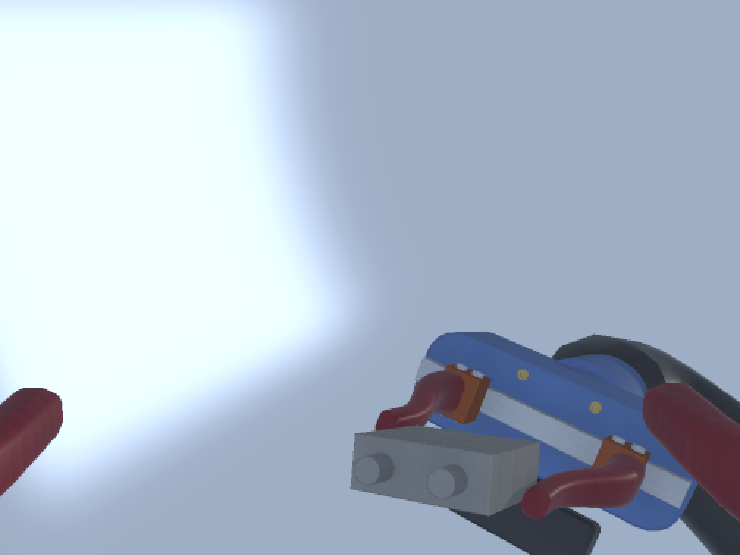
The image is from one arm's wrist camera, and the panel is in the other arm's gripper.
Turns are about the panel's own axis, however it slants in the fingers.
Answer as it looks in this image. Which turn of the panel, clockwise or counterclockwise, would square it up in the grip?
clockwise
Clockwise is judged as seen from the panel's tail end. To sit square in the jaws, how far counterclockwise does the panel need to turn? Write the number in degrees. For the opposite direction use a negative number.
19
